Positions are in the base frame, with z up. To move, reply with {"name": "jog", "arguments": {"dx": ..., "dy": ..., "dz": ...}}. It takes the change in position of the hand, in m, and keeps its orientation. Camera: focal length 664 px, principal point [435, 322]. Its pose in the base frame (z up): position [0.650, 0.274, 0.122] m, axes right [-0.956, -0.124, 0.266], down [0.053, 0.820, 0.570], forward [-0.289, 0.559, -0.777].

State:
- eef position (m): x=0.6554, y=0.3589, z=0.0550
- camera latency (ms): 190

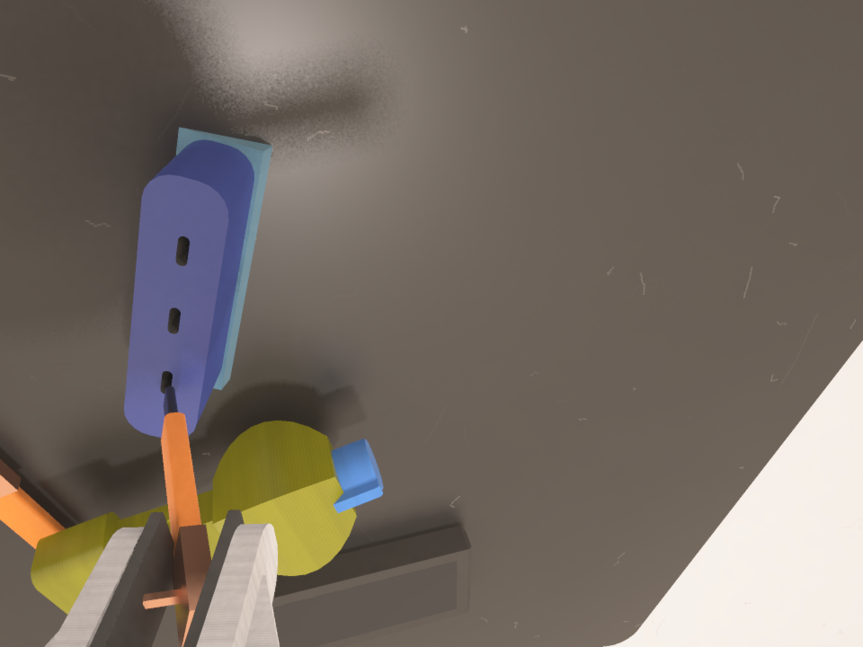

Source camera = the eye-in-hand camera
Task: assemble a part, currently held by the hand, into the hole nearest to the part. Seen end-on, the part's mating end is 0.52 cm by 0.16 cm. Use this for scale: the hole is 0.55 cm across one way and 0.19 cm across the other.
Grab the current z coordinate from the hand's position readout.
0.0550
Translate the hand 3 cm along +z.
{"name": "jog", "arguments": {"dx": 0.0000, "dy": 0.0000, "dz": 0.0300}}
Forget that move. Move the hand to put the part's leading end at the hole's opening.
{"name": "jog", "arguments": {"dx": 0.0005, "dy": -0.0009, "dz": -0.0030}}
